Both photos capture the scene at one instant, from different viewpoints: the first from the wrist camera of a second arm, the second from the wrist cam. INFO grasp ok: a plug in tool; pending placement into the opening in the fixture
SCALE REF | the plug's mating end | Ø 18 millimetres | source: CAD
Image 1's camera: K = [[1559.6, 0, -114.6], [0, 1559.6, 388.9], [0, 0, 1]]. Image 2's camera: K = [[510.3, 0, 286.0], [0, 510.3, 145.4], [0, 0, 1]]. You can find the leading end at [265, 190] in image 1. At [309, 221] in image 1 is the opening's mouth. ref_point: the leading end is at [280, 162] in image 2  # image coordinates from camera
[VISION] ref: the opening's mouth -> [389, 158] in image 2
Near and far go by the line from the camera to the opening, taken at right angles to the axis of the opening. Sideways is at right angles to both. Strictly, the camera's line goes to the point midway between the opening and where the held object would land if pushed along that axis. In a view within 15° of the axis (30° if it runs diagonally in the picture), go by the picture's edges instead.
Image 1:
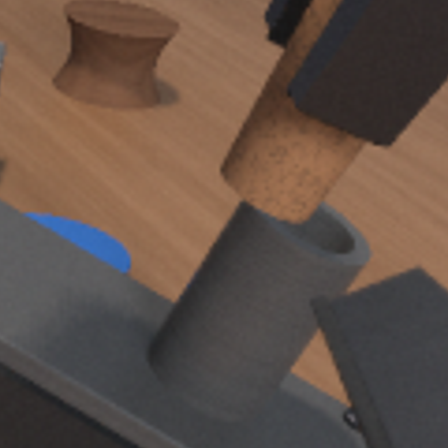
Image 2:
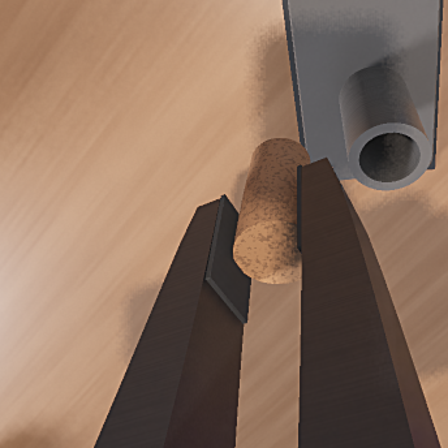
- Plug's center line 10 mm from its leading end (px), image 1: [299, 138]
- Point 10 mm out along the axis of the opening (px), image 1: [340, 176]
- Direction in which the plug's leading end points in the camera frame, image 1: [-0.39, 0.74, 0.56]
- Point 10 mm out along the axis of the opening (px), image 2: [395, 178]
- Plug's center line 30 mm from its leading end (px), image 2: [277, 241]
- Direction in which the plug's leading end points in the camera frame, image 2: [0.01, -0.56, 0.83]
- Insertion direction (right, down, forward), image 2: [0.01, -0.56, 0.83]
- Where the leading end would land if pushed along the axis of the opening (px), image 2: [281, 137]
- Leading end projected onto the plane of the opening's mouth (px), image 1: [224, 253]
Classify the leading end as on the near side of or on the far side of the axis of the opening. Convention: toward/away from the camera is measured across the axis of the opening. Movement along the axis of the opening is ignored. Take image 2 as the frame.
Near side
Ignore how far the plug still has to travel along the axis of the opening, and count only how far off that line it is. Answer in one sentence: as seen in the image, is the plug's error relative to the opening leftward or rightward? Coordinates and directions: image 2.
Its error is leftward.
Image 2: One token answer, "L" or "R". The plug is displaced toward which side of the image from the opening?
L
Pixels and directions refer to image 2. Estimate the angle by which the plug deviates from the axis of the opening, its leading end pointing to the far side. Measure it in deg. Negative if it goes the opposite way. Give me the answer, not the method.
0.0
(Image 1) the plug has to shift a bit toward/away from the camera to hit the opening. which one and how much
away, 32 mm
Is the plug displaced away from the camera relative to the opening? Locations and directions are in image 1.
No
